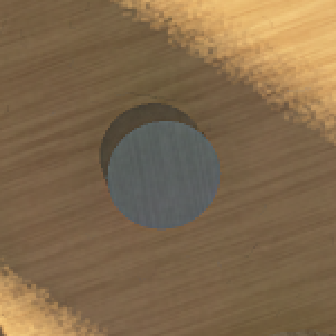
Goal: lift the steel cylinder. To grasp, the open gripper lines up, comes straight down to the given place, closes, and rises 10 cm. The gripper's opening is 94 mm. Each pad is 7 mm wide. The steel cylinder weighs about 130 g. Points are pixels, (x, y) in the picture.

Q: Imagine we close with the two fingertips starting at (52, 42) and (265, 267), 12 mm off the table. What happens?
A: It's held firmly, and lifts cleanly.
